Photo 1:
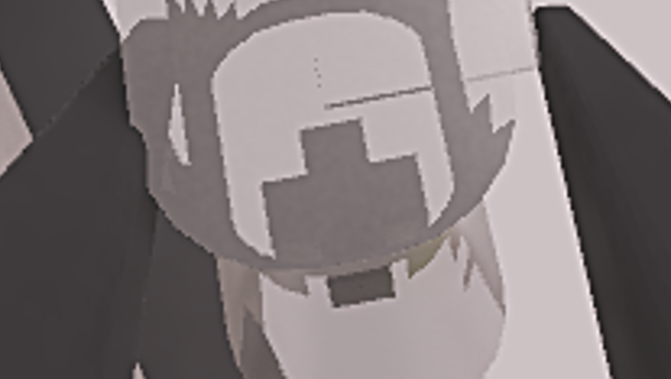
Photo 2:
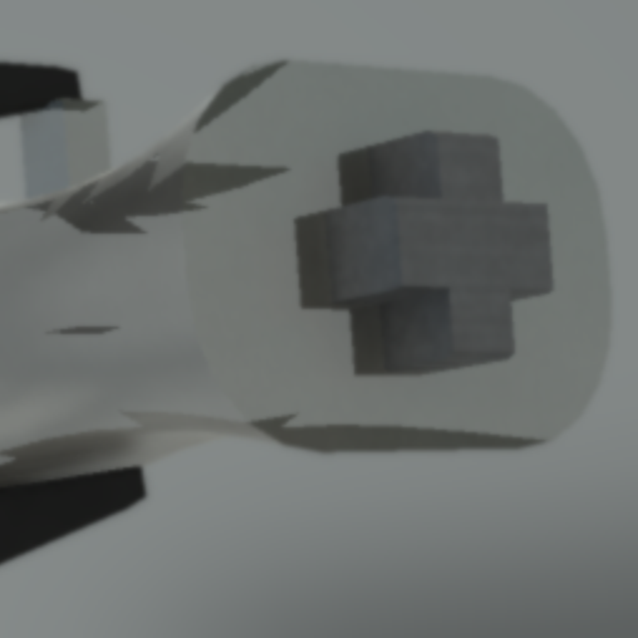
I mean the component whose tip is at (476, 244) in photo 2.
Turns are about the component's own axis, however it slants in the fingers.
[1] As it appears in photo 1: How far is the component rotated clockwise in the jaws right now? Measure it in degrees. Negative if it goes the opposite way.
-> -9
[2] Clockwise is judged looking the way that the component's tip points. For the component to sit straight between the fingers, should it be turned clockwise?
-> yes
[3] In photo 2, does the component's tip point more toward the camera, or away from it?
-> toward
